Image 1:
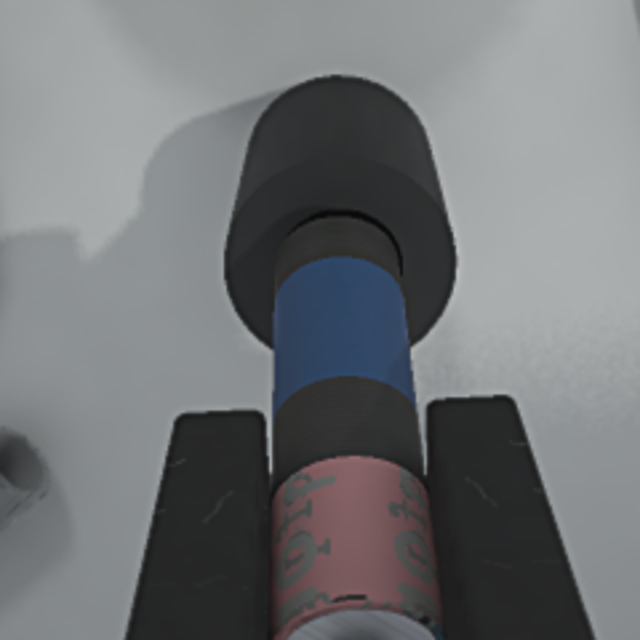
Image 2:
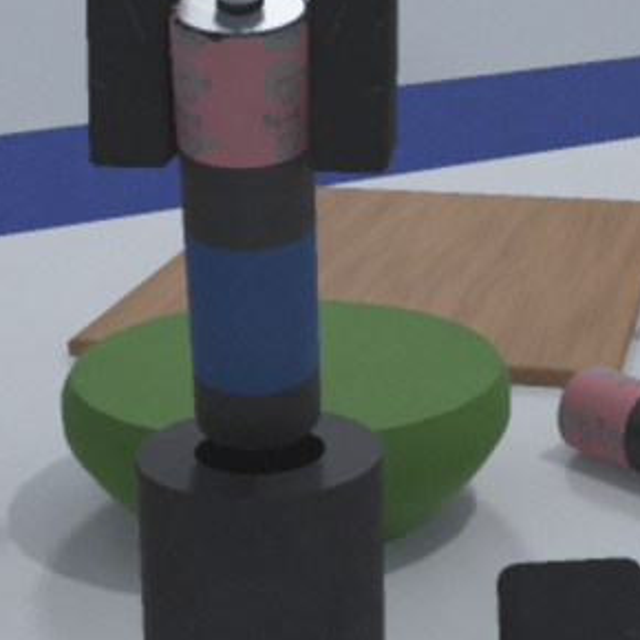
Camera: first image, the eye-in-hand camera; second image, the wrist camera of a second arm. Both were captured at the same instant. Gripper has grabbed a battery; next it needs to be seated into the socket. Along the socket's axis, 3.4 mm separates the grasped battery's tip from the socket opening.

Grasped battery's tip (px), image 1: (336, 264)
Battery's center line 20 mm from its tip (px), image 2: (251, 263)
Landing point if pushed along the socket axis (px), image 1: (336, 252)
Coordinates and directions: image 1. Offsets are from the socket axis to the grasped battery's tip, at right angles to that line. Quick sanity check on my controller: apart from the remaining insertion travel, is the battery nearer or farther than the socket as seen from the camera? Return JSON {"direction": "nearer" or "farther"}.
{"direction": "nearer"}
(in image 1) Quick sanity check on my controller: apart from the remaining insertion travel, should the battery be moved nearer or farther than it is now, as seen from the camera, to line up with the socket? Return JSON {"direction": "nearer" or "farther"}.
{"direction": "farther"}
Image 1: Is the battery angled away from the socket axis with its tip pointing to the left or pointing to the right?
Left
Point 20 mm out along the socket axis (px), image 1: (341, 347)
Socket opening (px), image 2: (260, 449)
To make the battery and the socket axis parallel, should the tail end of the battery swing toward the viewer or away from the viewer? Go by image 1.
Toward
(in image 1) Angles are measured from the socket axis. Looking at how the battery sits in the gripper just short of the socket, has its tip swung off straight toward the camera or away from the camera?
Its tip has swung 15° toward the camera.
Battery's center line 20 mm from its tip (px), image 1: (343, 388)
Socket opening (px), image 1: (340, 266)
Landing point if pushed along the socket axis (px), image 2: (259, 443)
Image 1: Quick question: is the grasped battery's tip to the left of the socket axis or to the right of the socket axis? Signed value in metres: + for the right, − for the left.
-0.0004
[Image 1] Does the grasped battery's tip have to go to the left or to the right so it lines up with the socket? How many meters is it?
0.0004 m right
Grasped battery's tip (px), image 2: (258, 415)
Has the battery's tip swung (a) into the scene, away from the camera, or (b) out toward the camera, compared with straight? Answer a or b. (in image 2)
a
